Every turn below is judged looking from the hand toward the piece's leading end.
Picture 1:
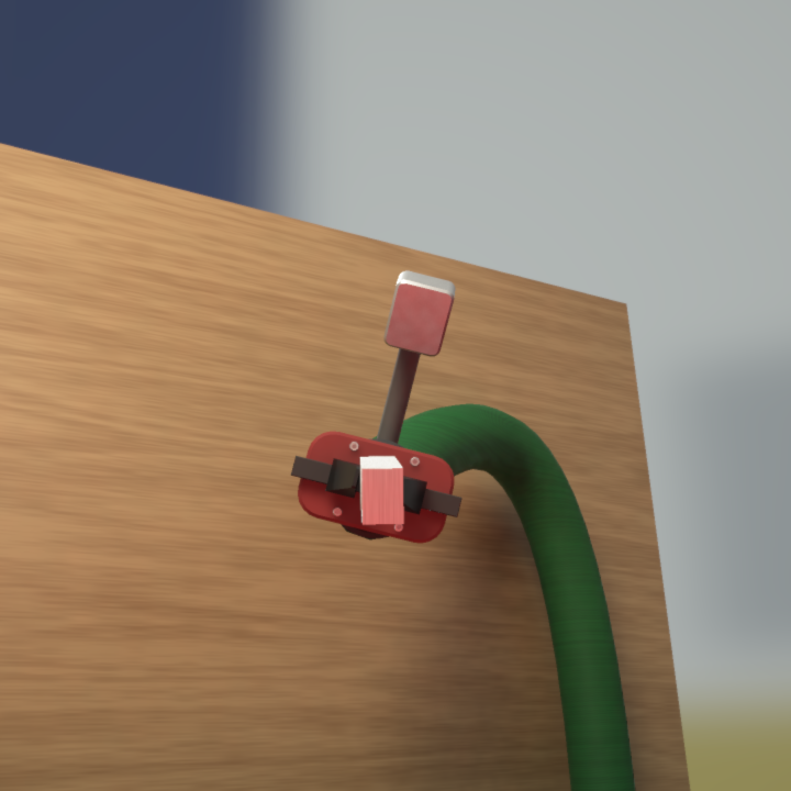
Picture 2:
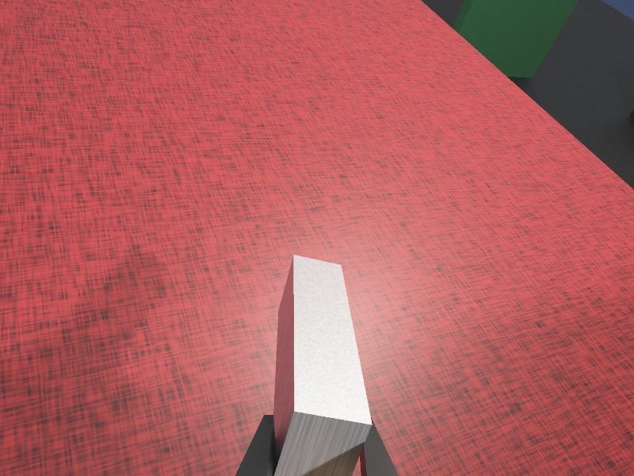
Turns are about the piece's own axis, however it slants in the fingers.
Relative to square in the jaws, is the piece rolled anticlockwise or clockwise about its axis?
clockwise

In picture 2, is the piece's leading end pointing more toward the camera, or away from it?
away
